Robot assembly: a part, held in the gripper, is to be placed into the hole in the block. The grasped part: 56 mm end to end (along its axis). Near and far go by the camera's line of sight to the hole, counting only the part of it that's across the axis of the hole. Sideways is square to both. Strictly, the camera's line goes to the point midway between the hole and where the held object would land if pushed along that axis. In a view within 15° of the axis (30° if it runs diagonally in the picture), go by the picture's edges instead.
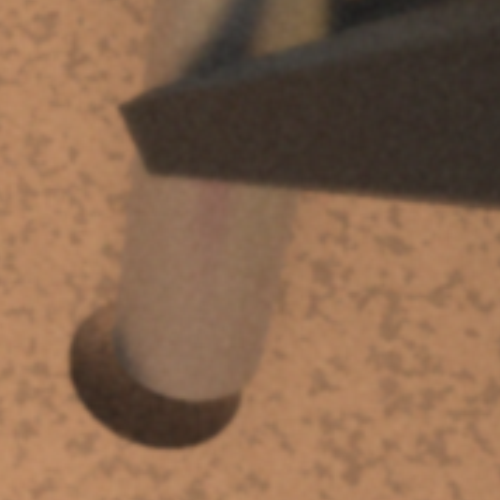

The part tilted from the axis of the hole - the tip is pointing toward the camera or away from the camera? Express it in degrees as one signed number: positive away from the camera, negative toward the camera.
-5.8
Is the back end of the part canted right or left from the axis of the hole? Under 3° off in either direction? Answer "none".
left
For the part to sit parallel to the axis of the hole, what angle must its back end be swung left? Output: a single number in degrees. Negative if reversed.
-11.5
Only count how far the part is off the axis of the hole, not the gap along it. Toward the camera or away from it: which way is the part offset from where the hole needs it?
Away
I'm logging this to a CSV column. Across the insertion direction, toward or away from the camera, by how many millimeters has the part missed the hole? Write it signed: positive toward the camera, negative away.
-2.0
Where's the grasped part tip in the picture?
(186, 342)
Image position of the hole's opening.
(155, 371)
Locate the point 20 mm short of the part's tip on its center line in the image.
(214, 183)
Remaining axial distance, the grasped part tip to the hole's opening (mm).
3.4 mm
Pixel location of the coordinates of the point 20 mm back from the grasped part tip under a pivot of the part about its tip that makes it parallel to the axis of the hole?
(255, 221)
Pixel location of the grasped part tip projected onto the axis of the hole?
(164, 353)
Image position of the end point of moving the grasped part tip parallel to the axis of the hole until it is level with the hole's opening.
(176, 360)
